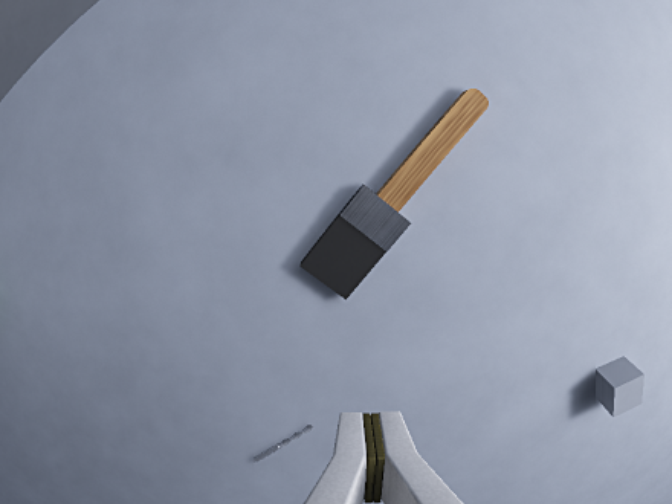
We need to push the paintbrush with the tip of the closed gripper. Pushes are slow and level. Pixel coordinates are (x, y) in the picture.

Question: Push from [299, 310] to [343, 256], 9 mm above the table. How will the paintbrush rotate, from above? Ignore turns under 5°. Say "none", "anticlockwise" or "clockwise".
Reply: none
